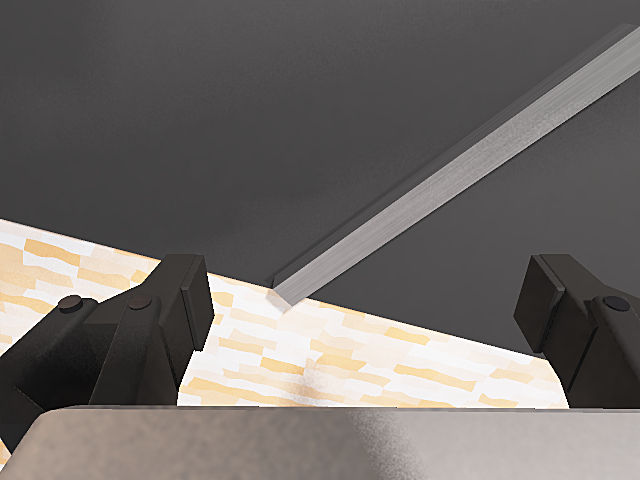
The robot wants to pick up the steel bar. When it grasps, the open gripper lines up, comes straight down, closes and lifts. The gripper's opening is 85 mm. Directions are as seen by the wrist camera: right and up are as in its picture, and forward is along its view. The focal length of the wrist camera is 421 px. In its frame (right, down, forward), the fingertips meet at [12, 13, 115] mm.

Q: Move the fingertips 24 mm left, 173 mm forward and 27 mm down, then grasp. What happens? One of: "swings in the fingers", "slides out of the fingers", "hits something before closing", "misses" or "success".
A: slides out of the fingers
